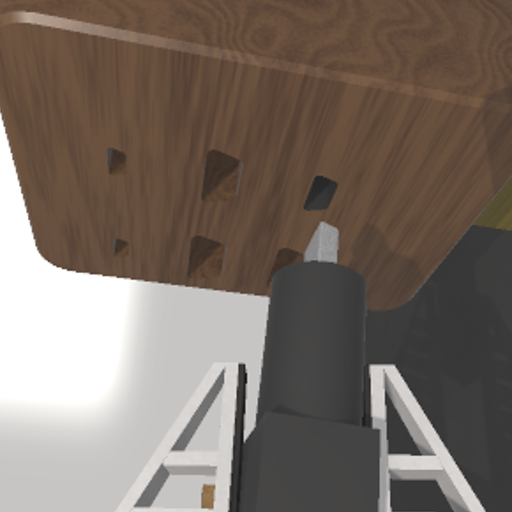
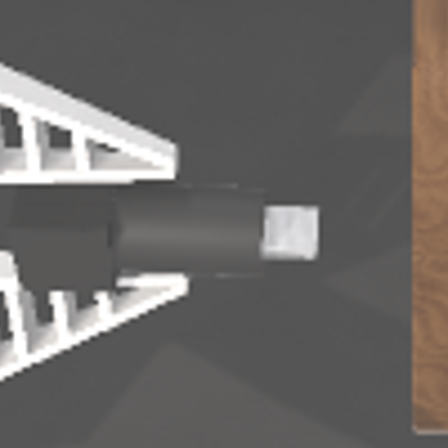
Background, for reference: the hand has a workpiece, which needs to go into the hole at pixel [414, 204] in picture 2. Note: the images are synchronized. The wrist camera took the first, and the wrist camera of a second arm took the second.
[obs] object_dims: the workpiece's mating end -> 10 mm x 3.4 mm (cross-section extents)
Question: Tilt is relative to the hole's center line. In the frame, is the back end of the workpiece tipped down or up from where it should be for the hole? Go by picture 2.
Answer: up
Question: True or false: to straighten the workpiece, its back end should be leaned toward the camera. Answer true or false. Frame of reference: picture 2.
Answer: false
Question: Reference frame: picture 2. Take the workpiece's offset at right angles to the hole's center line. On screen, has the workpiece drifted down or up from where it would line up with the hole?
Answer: Down
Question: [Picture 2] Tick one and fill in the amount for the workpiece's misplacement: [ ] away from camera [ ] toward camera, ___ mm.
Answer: Toward camera, 8 mm
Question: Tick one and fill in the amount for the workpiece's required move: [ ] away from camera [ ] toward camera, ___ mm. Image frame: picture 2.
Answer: Away from camera, 8 mm
